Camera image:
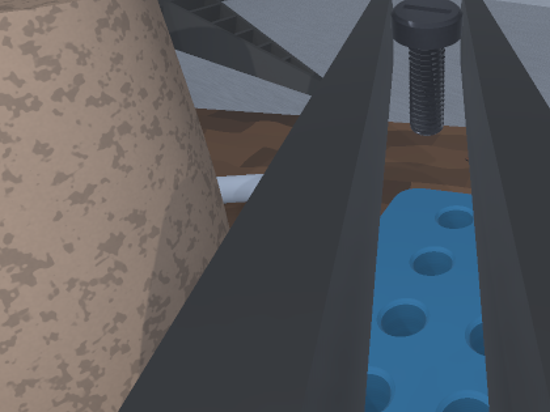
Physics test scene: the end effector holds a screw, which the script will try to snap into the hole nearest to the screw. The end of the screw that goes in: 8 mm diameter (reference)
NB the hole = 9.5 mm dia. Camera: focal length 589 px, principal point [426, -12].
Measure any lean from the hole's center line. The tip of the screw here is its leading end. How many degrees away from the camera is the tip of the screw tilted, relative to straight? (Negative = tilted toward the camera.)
13°
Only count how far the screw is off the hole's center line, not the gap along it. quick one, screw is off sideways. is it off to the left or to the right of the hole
to the right
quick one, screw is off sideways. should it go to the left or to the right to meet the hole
to the left
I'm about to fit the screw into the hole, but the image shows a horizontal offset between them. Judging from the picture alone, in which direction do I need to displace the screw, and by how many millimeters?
Left, 0.7 mm.
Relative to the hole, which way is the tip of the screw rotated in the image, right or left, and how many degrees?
Left, 3 degrees
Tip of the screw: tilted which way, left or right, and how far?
3° to the left
